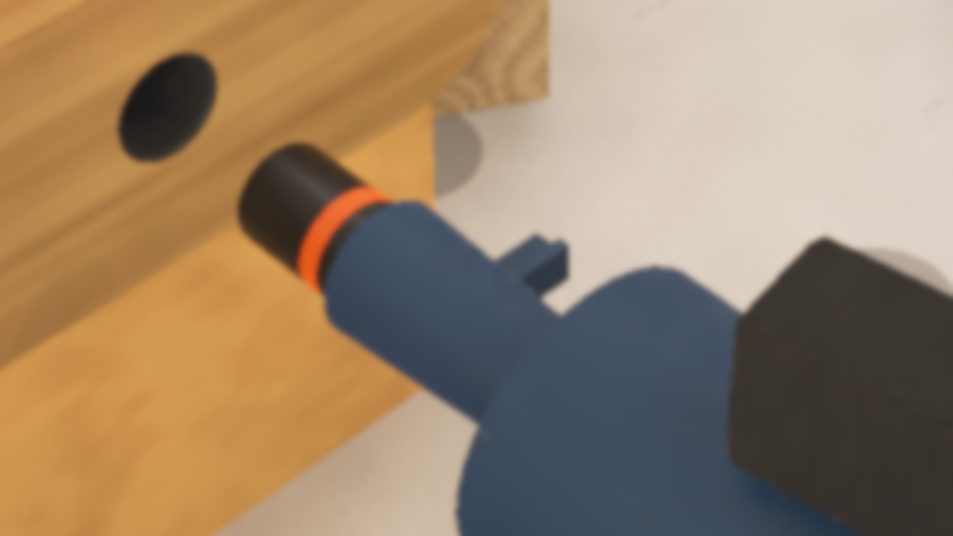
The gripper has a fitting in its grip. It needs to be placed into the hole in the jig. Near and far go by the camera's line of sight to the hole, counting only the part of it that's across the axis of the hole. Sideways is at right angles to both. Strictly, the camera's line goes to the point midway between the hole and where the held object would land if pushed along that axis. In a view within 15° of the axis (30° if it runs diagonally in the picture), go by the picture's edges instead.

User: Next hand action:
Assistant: It's lined up and straight, so guide it straight in.
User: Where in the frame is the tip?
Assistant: x=279, y=190
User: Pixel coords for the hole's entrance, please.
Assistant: x=168, y=108
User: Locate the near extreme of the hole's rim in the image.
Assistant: x=138, y=85
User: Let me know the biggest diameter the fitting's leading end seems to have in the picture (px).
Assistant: 115
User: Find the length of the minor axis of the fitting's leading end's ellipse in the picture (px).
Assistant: 68
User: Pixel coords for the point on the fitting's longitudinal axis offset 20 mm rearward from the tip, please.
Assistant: x=507, y=361
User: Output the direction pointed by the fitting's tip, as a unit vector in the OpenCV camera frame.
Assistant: [-0.70, -0.49, 0.52]
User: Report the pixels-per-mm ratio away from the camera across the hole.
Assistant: 10.2
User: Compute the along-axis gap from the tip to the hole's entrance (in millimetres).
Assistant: 10.8
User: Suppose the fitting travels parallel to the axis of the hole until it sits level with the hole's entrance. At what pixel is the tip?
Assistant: x=169, y=107
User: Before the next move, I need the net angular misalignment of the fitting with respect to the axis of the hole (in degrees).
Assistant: 0
